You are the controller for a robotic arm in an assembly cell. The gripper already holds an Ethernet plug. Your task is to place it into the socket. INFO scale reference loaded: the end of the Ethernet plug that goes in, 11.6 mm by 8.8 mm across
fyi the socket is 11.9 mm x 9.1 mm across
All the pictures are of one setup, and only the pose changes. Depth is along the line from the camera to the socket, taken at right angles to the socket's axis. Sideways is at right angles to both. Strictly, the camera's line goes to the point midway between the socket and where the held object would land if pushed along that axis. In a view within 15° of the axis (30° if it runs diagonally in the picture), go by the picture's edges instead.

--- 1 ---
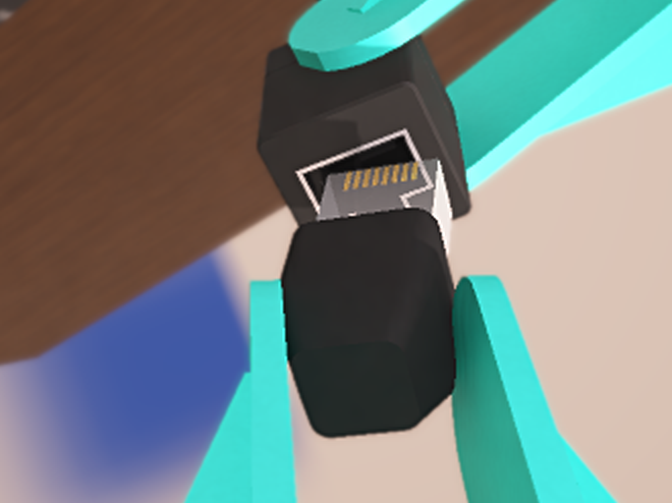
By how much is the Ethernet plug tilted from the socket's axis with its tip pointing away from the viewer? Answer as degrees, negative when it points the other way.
1.0
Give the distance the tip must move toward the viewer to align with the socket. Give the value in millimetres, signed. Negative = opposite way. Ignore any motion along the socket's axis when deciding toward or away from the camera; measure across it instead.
-2
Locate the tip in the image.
[390, 193]

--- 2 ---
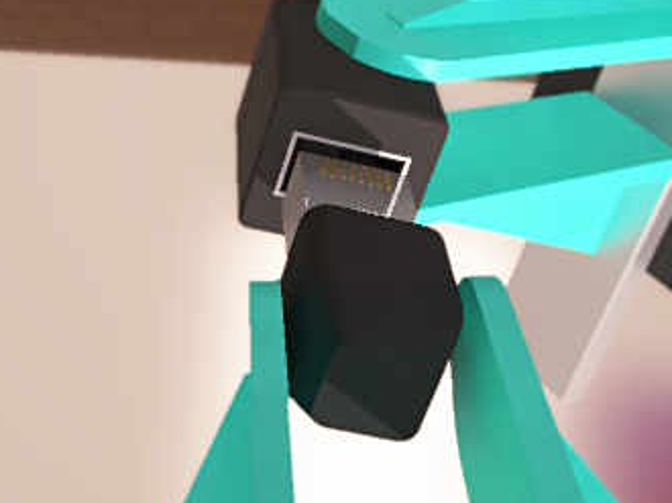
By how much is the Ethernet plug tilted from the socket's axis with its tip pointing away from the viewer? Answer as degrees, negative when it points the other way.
-0.2
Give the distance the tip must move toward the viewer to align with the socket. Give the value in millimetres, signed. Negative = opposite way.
0
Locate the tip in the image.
[343, 188]

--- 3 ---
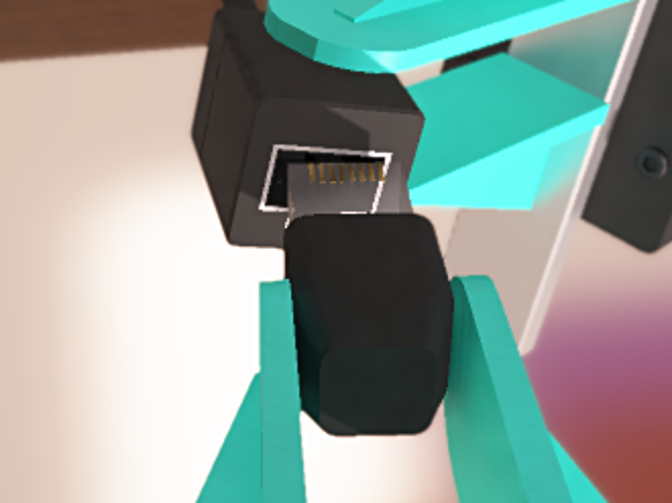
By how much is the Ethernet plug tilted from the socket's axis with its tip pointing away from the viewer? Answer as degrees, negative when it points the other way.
4.9
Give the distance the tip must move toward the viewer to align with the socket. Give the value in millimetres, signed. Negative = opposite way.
1
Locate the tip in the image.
[343, 189]

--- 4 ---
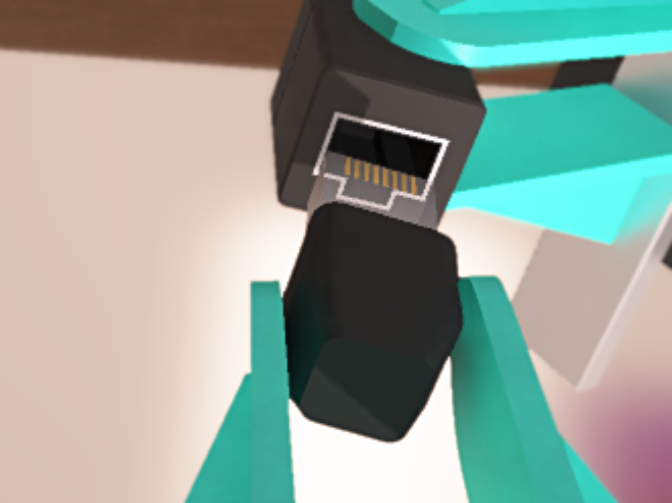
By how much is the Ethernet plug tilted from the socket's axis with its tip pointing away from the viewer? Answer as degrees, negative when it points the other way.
2.0
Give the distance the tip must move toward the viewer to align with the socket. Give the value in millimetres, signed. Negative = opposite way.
0
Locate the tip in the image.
[370, 191]

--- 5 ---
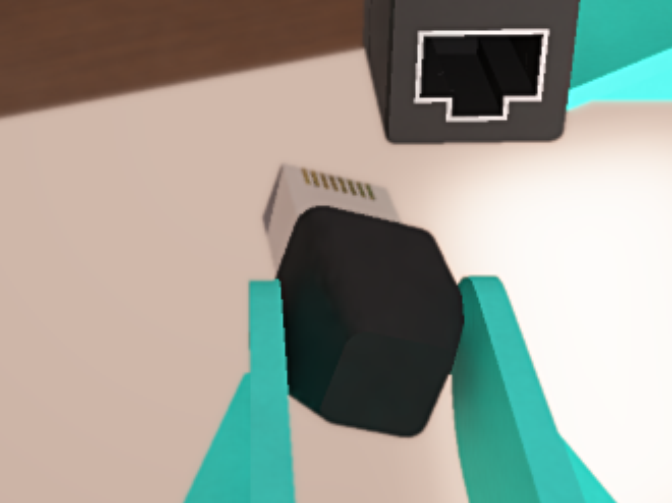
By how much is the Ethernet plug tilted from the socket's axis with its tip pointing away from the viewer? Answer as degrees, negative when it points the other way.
2.0
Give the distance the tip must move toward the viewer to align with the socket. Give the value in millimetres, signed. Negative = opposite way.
10
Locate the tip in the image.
[324, 201]

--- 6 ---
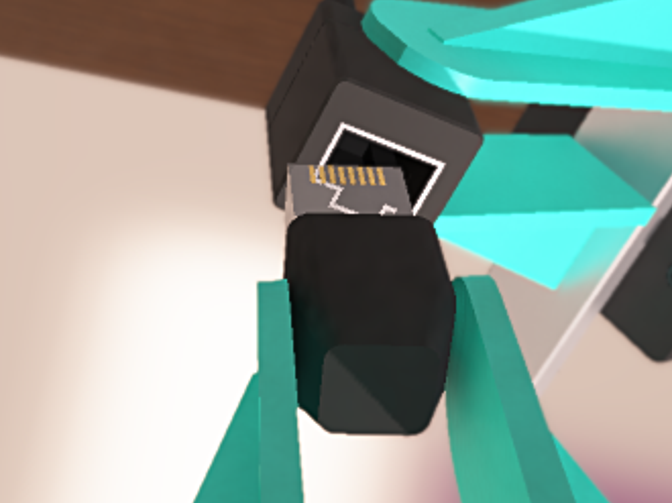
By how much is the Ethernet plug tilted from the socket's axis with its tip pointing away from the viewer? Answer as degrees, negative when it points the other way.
0.0
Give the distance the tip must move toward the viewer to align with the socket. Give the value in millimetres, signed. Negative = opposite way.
-4
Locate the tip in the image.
[341, 192]

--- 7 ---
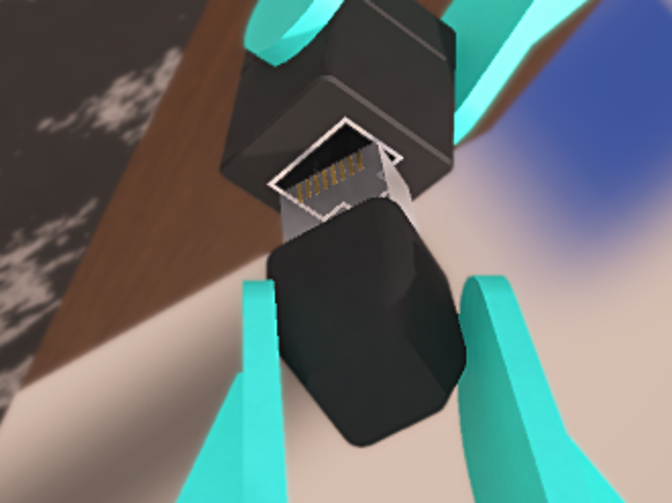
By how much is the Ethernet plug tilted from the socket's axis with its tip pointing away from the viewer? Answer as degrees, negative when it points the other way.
12.8
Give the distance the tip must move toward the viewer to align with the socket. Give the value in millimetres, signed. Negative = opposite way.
1
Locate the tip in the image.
[343, 189]

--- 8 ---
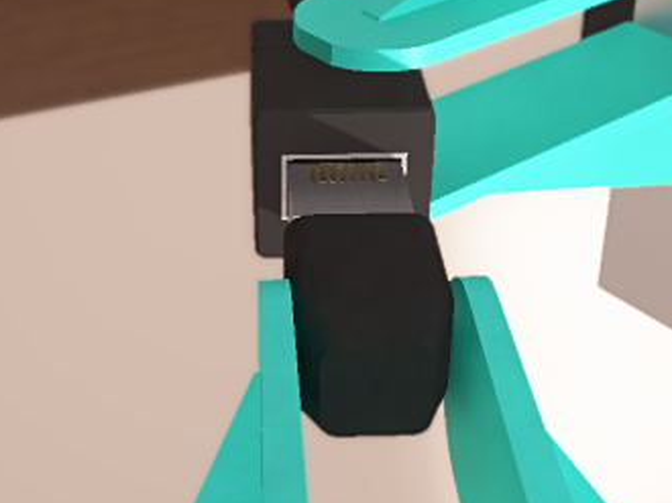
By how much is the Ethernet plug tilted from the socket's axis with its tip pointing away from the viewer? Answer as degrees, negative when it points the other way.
0.0
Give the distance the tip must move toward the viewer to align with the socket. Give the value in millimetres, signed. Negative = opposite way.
0
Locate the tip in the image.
[343, 189]
